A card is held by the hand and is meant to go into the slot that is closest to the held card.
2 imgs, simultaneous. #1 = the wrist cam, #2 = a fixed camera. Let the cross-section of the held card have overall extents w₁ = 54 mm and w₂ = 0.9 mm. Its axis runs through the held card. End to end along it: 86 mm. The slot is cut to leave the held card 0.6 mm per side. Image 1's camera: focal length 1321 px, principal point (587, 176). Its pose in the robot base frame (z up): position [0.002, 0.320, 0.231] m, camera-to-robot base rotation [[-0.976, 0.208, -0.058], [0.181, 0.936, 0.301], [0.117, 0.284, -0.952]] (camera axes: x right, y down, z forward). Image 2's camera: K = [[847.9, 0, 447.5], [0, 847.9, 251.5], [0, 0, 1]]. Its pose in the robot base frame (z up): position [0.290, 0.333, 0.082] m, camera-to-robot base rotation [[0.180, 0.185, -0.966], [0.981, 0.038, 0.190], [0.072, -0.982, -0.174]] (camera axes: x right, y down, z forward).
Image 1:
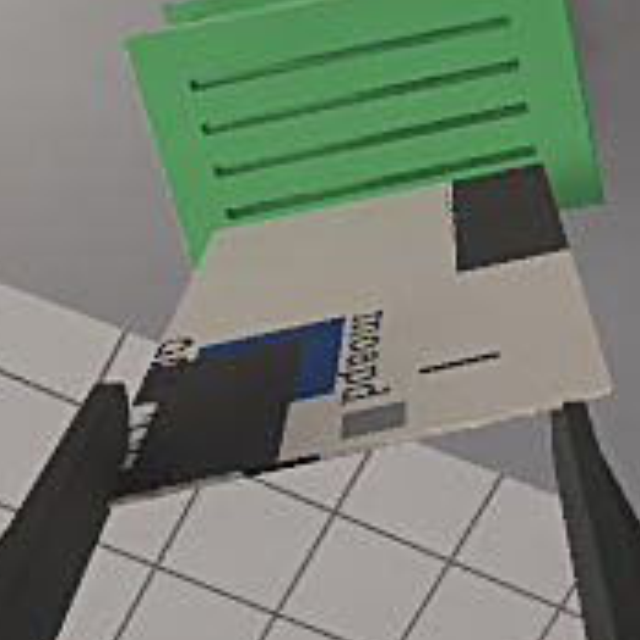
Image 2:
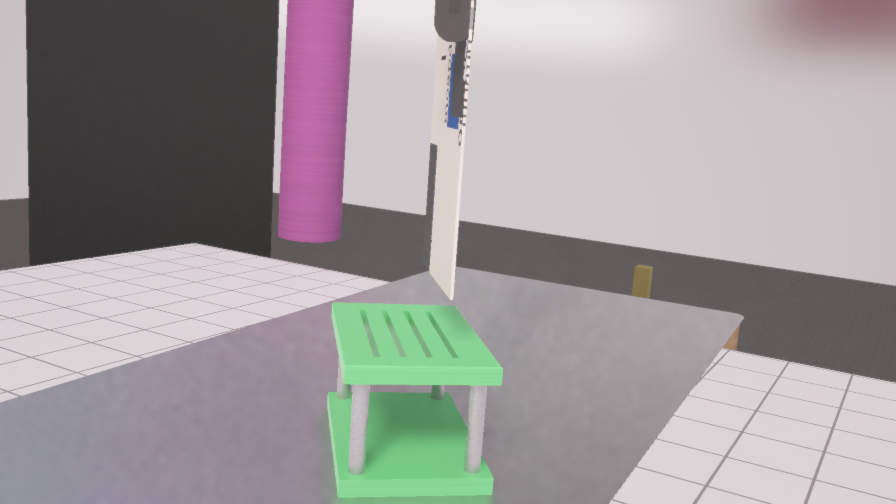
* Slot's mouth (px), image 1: (382, 182)
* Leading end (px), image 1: (380, 198)
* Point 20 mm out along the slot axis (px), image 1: (378, 217)
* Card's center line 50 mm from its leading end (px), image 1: (367, 315)
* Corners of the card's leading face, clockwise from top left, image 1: (223, 228), (534, 163), (535, 168), (224, 233)
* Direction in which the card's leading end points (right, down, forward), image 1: [-0.12, -0.28, 0.95]
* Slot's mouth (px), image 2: (440, 332)
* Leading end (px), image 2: (436, 280)
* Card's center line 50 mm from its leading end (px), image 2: (446, 126)
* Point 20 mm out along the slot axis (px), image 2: (444, 273)
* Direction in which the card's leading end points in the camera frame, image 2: [-0.07, 0.98, 0.18]
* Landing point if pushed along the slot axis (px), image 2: (432, 331)
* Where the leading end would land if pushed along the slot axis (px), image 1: (383, 168)
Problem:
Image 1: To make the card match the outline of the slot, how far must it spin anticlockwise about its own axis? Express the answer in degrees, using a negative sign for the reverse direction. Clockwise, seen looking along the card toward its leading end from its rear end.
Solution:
0
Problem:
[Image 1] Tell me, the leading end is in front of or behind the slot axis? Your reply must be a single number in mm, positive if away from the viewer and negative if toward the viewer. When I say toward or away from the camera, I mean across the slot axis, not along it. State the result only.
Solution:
-2.5
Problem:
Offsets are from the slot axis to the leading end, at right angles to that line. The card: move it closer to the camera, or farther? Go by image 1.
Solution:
Farther
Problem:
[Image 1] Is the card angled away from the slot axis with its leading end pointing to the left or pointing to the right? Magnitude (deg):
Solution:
0 degrees
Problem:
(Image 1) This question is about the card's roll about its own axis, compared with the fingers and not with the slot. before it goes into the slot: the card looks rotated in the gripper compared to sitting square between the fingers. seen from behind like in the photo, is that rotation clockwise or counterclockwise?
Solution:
counterclockwise
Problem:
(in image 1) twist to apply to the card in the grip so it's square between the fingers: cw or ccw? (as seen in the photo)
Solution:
cw
